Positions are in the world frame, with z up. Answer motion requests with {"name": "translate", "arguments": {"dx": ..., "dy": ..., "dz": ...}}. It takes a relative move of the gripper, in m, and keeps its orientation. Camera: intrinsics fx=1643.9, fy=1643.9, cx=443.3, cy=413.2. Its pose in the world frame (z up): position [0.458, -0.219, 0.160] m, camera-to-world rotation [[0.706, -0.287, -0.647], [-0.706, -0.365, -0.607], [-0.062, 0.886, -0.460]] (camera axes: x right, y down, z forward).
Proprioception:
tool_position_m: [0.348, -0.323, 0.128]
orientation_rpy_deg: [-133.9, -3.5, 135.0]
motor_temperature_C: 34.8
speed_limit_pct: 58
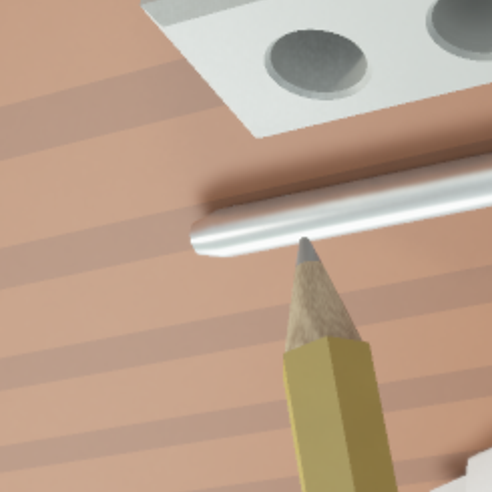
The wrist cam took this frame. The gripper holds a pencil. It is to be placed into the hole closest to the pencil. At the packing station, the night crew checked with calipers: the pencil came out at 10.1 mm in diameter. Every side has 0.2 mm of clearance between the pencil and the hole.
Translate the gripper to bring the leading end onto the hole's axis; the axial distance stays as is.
{"name": "translate", "arguments": {"dx": 0.003, "dy": 0.003, "dz": 0.000}}
